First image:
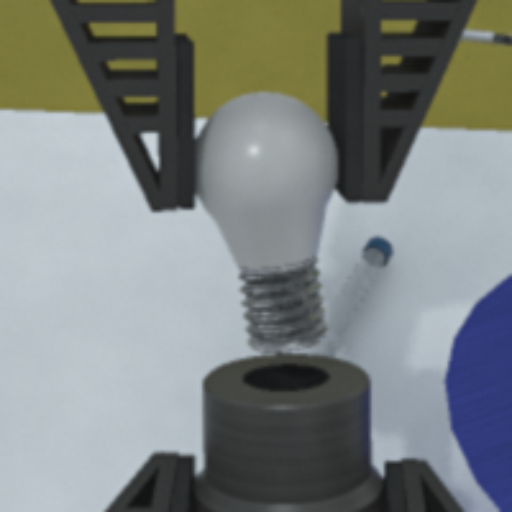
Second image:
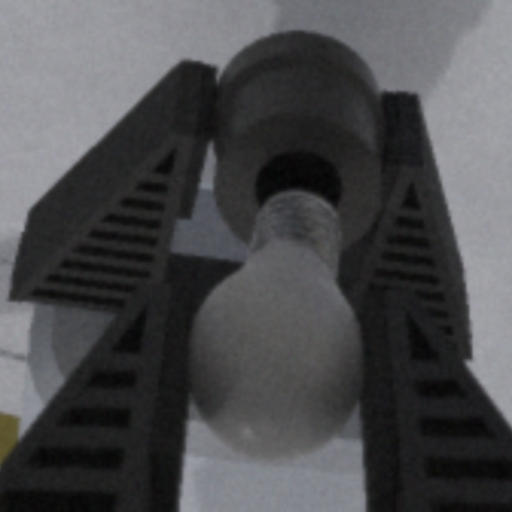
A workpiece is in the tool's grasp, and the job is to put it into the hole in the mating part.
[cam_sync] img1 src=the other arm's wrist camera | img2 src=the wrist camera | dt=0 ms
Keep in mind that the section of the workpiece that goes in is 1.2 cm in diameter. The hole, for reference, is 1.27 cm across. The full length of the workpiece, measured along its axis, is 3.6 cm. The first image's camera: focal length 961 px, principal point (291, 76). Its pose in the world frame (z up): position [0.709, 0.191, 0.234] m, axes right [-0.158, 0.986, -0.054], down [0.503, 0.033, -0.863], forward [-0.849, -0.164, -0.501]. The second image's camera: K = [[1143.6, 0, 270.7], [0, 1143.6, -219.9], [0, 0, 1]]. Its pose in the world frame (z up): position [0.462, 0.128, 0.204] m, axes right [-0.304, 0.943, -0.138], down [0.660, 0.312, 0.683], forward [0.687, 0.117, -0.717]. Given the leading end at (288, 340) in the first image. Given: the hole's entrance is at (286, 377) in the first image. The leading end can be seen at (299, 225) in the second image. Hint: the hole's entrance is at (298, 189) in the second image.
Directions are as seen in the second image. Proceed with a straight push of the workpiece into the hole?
No. Tilt the workpiece's tail end 7 degrees to the right, pivoting on its leading end. Move the workpiece 1.8 mm nearer to the camera. Then push it straight in.
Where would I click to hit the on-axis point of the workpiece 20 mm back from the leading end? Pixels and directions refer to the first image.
(269, 202)
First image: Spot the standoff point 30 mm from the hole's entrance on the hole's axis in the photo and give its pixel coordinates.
(282, 170)
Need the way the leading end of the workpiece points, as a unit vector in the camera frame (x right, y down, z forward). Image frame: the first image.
[0.13, 0.99, 0.03]
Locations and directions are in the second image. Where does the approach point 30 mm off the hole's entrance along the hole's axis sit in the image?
(300, 340)
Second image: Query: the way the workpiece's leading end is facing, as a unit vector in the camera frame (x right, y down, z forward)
[0.13, -0.25, 0.96]
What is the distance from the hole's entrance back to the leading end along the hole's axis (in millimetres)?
5.9
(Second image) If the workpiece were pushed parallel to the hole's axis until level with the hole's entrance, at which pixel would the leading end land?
(298, 200)
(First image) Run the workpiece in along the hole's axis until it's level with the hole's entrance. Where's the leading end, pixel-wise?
(288, 381)
